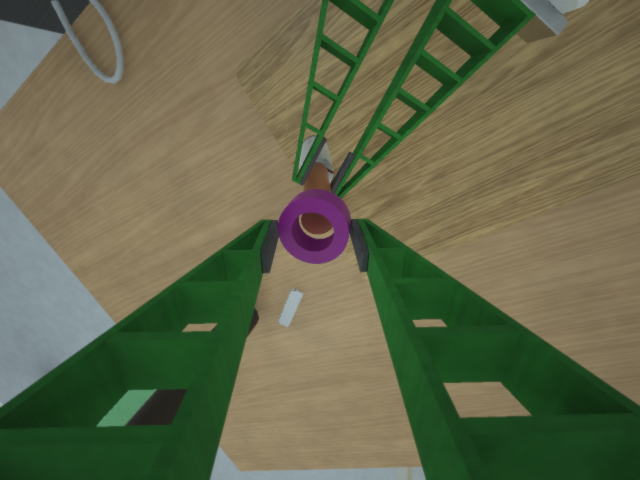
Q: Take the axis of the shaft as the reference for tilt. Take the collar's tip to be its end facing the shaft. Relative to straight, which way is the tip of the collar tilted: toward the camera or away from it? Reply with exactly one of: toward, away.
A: away

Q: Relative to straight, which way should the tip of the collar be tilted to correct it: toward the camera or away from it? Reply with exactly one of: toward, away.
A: toward

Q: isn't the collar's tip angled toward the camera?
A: no

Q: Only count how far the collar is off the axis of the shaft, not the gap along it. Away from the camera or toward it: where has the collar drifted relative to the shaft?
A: Toward it

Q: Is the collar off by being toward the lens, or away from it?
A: Toward the lens, 2.4 mm.

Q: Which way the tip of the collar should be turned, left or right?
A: It should be turned to the left.

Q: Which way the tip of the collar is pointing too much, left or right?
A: It points too much to the right.
